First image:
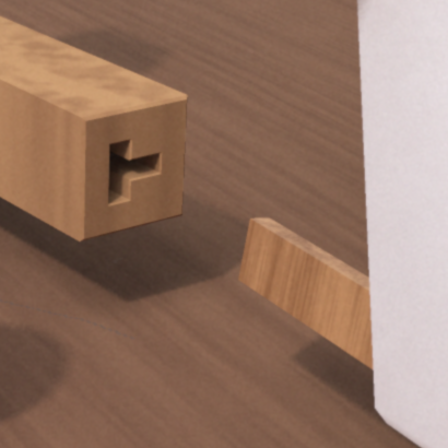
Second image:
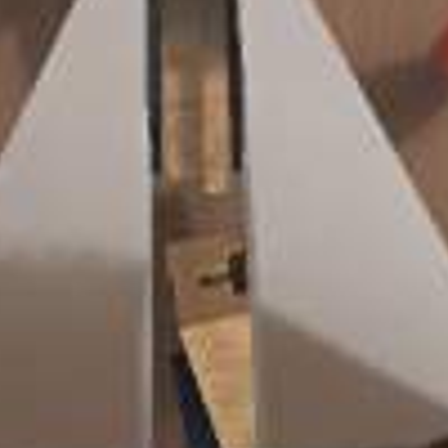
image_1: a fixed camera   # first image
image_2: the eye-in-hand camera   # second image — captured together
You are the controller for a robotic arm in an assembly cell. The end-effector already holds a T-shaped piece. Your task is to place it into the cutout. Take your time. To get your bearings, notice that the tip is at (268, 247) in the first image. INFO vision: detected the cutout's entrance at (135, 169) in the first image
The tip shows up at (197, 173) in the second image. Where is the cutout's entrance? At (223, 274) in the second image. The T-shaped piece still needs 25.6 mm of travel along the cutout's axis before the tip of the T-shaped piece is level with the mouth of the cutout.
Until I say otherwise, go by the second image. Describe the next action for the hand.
Tilt the T-shaped piece's rear end 7 degrees left, pivoting on its tip. Turn it 9 degrees counterclockwise, as seen from its rear end. Move the T-shaped piece 2 mm to the near side. Then slide it straight in.
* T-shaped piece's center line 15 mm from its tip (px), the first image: (345, 294)
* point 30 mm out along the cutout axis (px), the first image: (294, 247)
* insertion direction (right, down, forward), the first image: [-0.55, -0.38, 0.75]
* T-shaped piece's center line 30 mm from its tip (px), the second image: (193, 28)
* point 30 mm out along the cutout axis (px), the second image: (194, 164)
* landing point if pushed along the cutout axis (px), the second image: (221, 266)
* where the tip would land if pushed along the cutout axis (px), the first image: (135, 180)

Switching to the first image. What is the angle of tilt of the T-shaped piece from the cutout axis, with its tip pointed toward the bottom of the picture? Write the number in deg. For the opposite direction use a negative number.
-3

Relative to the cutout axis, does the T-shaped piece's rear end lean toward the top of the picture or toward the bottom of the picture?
down
